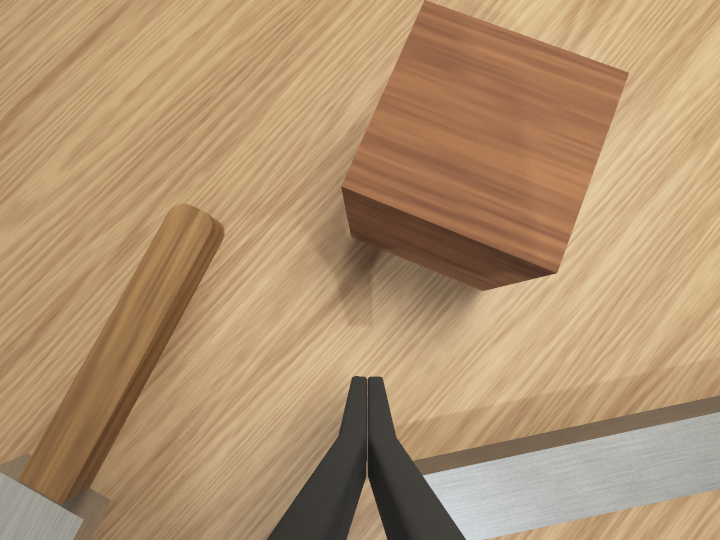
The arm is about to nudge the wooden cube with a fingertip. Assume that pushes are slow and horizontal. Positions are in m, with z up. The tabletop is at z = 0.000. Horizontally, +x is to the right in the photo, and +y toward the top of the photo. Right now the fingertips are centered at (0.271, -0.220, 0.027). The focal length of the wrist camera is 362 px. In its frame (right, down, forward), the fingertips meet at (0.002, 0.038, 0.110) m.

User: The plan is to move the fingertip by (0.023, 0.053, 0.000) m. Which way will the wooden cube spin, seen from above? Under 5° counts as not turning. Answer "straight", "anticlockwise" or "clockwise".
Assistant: straight

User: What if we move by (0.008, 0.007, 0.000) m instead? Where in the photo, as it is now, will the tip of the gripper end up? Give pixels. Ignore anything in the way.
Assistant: (392, 372)

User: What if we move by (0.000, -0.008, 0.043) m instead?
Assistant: (367, 487)
